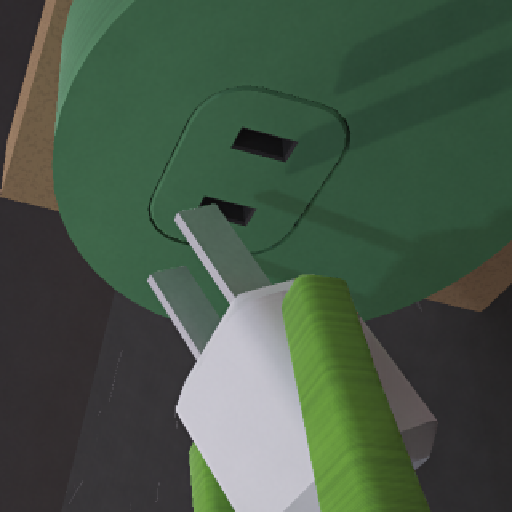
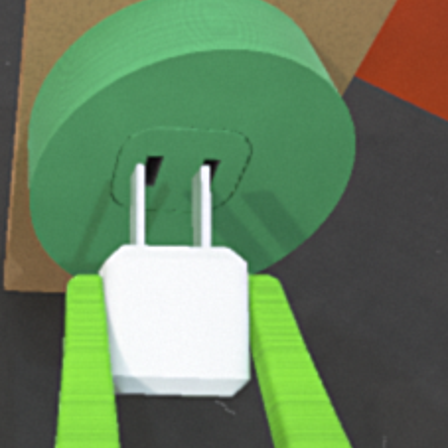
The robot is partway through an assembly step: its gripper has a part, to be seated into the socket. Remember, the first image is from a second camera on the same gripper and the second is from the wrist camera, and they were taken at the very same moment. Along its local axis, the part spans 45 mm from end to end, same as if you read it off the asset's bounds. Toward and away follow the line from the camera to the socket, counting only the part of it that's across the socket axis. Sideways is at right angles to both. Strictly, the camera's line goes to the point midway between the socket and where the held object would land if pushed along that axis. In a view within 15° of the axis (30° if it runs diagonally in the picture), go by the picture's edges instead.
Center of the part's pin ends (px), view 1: [178, 241]
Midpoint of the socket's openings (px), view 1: [244, 179]
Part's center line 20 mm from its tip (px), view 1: [250, 350]
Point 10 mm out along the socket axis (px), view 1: [249, 227]
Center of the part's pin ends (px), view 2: [168, 170]
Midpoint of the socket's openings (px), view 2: [178, 173]
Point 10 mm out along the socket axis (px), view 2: [186, 203]
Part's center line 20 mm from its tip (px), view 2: [169, 267]
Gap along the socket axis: 9.4 mm
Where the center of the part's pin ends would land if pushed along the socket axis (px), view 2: [161, 141]
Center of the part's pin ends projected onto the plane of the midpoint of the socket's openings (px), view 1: [177, 197]
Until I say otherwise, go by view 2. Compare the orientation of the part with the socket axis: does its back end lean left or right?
Left
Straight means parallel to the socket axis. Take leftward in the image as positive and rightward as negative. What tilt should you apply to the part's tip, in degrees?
12°
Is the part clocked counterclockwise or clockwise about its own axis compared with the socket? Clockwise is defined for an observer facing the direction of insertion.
Counterclockwise
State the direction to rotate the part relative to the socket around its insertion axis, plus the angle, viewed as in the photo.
clockwise, 4°
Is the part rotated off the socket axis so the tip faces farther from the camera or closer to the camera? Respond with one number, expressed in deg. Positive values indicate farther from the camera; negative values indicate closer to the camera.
-26
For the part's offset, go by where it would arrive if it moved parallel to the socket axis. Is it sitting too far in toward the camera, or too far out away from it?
Too far in toward the camera
